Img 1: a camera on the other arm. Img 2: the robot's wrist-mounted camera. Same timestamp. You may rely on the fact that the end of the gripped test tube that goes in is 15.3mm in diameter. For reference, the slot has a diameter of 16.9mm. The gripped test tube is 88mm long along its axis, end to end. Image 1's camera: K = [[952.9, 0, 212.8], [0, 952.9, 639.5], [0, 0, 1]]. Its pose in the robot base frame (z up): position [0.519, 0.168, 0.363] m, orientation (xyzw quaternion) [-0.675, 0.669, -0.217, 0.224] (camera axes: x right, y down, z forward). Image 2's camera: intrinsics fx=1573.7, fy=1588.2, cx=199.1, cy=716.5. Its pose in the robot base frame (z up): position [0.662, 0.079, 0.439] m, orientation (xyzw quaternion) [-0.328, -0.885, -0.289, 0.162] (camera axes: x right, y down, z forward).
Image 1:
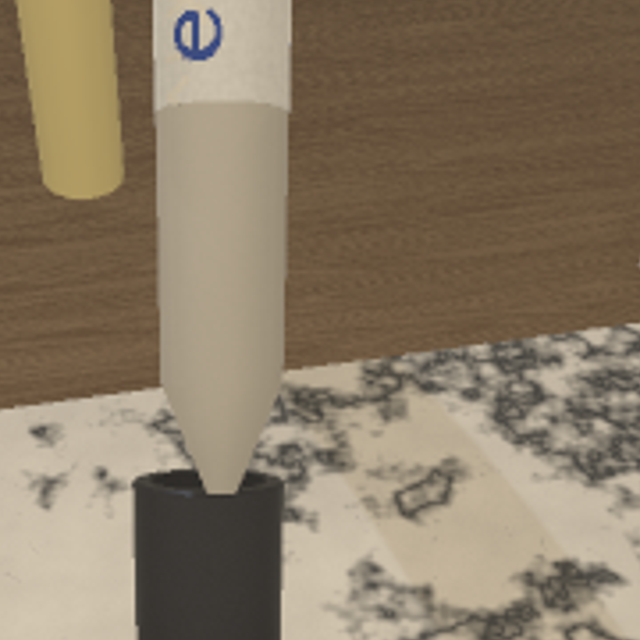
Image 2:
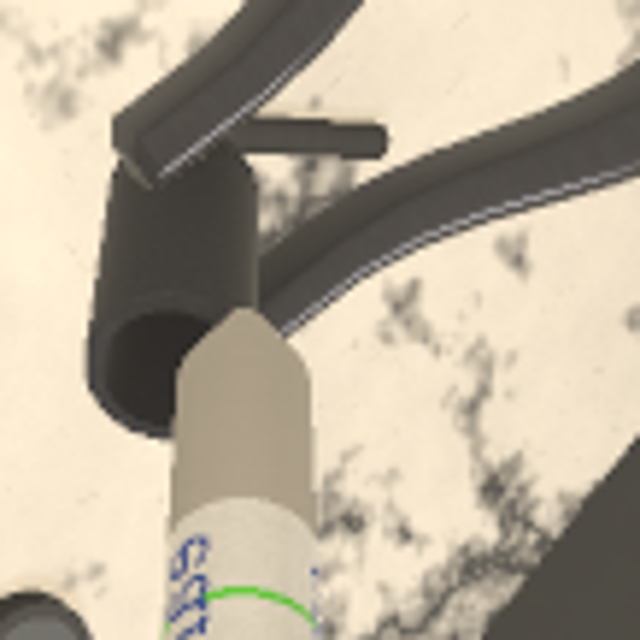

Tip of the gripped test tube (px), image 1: [221, 492]
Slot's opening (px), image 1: [208, 479]
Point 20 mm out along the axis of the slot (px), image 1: [208, 330]
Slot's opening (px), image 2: [170, 371]
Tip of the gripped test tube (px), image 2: [244, 321]
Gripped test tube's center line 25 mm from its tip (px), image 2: [243, 447]
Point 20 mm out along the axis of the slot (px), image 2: [162, 471]
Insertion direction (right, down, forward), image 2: [0.03, -0.72, 0.69]
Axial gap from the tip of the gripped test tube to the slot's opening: 0 mm
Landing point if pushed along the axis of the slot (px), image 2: [244, 320]
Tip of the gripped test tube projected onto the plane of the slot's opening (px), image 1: [221, 493]
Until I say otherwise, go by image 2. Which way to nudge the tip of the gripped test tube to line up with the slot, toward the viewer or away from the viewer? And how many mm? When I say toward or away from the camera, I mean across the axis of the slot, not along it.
8 mm away
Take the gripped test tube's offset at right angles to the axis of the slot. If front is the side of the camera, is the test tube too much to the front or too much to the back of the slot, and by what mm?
Too much to the front, 8 mm.
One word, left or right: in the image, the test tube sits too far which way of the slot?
right
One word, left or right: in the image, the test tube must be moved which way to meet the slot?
left
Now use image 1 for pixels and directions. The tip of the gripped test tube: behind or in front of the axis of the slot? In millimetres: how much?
11 mm in front
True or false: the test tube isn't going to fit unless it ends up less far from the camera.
False
